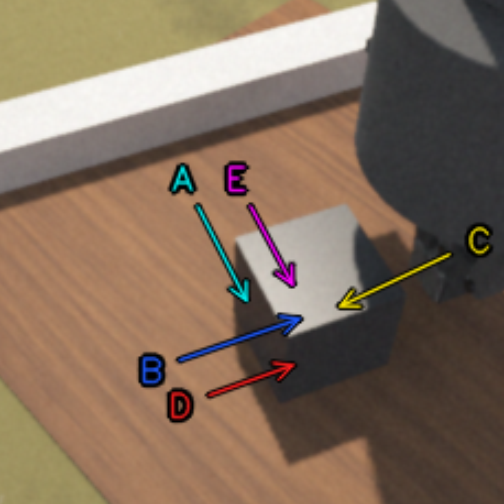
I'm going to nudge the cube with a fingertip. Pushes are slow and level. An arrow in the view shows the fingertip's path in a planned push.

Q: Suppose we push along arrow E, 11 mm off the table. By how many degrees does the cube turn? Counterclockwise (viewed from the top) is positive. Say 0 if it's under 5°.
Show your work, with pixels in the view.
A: The push goes from [250, 206] to [292, 284].
In the view, it goes mostly down.
The center of mass is at [313, 302]. Projected to the push's height, it's at [310, 318].
The push's line passes through the center of mass.
Pushing down, through the center of mass, slides it with almost no turn.
Answer: 0
